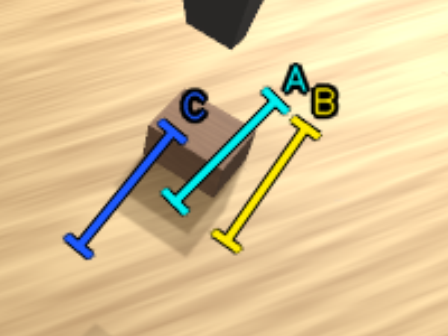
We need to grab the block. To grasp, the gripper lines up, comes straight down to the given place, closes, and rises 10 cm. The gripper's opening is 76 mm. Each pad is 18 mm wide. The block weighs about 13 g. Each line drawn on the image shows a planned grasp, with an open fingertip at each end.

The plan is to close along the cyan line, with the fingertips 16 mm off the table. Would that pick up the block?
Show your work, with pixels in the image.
Open fingertips: (175, 201) and (275, 100)
Way in: clear.
The fingers overlap it by 5 mm from their tips.
Width at the pads: 28 mm
Once gripped, the pads press on it head-on.
Weight: about 13 g
Center of mass: (198, 142), 13 mm horizontally from the middle of where it's gripped
The pads can hold that.
Answer: Yes
